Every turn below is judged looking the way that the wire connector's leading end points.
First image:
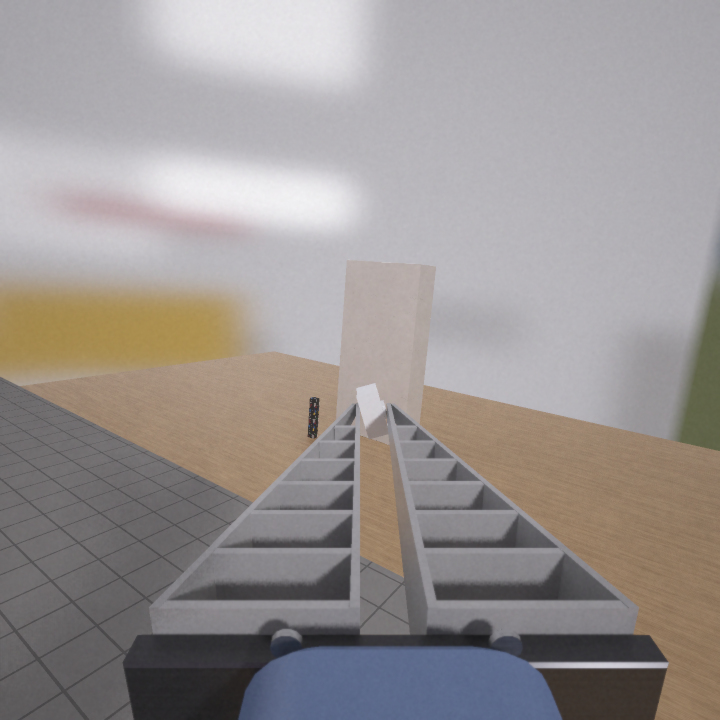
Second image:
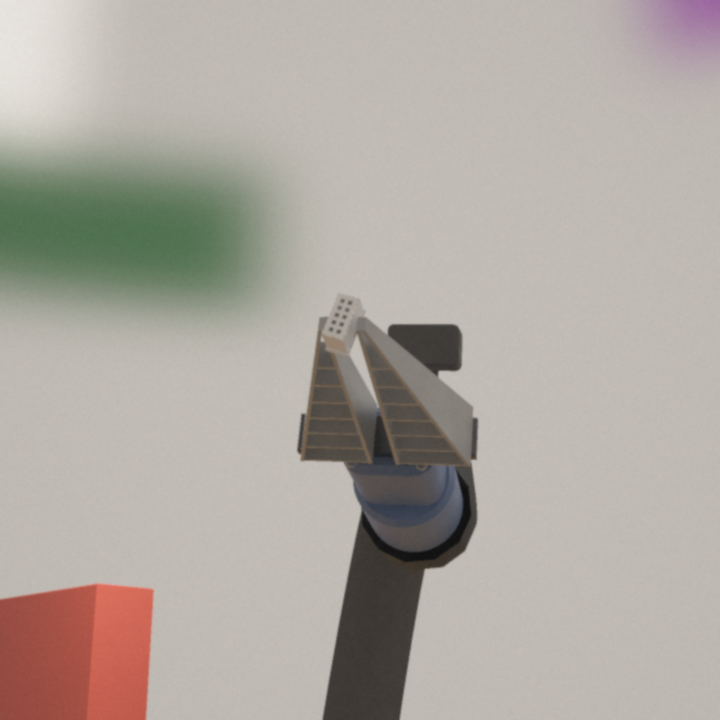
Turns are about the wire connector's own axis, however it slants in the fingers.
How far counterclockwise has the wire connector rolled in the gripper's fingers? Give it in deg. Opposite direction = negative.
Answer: 15

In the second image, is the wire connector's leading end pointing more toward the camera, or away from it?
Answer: toward
